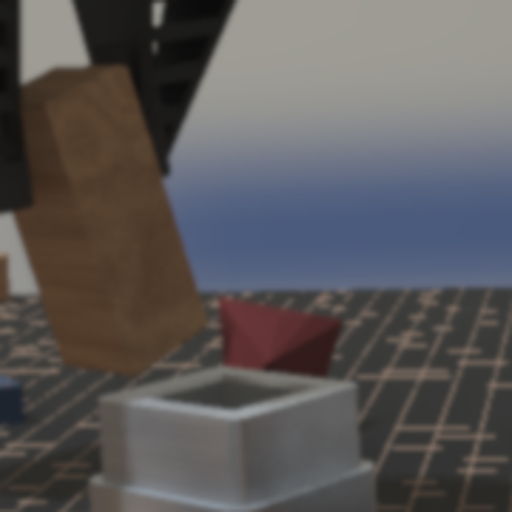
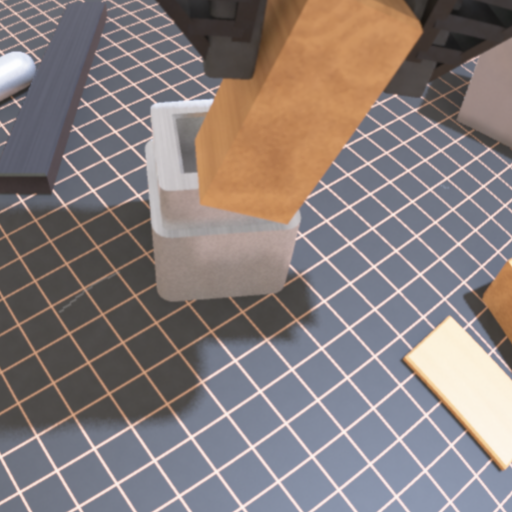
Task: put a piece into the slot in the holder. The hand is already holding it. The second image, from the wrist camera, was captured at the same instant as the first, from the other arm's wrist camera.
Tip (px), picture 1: (137,348)
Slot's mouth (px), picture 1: (227,391)
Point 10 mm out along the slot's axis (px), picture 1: (224,324)
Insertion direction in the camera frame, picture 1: [0.05, 1.00, -0.01]
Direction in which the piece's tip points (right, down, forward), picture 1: [0.29, 0.93, 0.21]
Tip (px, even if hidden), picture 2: (238,183)
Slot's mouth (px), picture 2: (221,139)
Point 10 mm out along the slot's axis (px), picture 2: (222,102)
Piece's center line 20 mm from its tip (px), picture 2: (285,102)
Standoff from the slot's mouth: 4.9 mm
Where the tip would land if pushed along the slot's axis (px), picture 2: (236,201)
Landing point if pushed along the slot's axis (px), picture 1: (138,379)
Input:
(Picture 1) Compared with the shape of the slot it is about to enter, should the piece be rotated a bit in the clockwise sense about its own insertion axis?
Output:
No
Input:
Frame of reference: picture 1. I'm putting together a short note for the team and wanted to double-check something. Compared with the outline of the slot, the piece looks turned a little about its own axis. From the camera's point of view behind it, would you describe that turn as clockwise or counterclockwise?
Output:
Clockwise
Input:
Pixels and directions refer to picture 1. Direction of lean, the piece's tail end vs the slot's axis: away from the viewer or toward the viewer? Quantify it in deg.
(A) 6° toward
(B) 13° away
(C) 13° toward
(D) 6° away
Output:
C
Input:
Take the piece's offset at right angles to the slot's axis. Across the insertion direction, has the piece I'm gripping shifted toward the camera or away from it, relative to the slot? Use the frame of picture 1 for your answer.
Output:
It has shifted away from the camera.
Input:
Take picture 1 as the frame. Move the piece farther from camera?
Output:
No
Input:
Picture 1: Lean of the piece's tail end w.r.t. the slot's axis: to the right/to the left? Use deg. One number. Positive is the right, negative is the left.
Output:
-14
